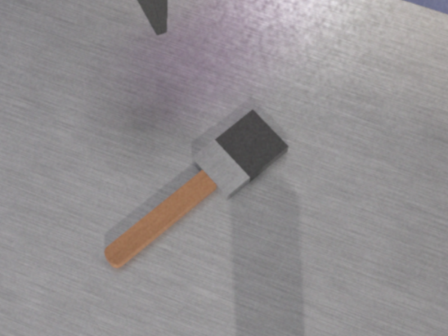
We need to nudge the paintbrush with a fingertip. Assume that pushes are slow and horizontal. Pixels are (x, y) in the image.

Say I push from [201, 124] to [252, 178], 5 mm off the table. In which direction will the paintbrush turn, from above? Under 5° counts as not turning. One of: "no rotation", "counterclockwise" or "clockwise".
clockwise
